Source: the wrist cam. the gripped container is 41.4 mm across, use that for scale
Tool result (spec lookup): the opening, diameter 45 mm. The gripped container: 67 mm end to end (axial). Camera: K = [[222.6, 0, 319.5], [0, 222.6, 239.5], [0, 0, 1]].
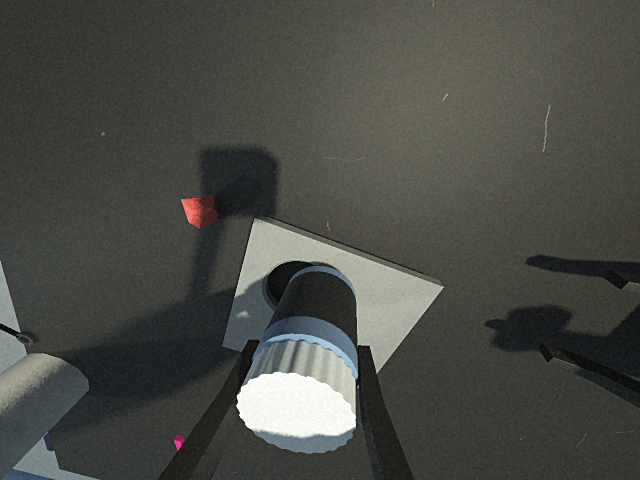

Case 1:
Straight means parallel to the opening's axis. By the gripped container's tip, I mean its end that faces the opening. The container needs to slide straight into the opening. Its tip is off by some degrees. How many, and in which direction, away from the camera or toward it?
3 degrees, away from the camera.
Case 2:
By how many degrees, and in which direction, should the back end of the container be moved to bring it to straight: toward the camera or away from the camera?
3°, away from the camera
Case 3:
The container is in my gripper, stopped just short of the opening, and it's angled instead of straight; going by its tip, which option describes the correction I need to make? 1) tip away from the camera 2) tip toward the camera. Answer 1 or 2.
2
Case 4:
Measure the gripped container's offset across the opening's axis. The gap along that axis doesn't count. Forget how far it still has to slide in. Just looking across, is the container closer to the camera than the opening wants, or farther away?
closer
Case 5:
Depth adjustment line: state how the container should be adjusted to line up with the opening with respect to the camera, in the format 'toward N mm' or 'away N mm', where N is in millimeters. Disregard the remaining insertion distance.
away 8 mm
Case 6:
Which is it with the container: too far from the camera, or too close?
Too close to the camera, 8 mm.
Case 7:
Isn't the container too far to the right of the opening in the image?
Yes
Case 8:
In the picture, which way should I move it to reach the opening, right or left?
left
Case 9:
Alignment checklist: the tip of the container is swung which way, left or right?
right
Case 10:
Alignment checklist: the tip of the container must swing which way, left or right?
left
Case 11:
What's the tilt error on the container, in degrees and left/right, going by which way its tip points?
4° right
